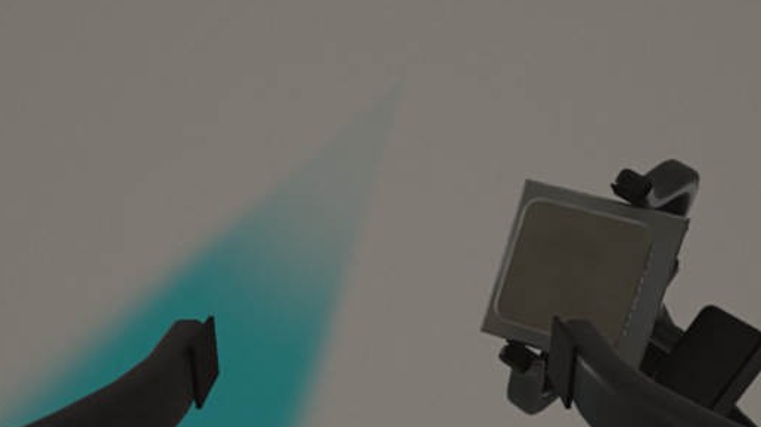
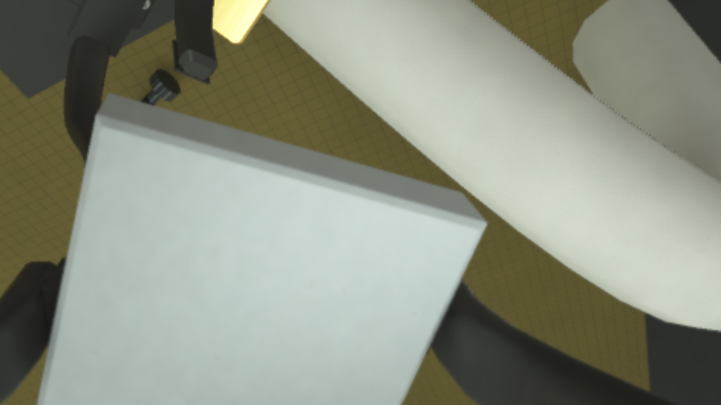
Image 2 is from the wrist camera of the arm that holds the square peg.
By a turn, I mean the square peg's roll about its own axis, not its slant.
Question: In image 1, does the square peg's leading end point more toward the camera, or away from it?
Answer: Toward
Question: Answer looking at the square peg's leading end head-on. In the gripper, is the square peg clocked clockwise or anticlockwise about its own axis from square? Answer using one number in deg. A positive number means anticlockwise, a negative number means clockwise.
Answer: 16
